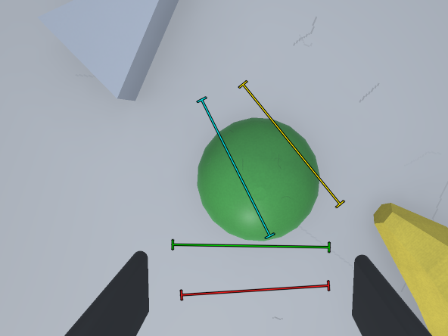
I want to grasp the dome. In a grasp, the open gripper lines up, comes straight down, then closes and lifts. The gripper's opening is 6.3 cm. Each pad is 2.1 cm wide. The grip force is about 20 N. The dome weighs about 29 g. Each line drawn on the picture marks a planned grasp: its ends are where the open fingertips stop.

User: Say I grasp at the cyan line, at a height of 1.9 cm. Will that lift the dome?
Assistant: No.
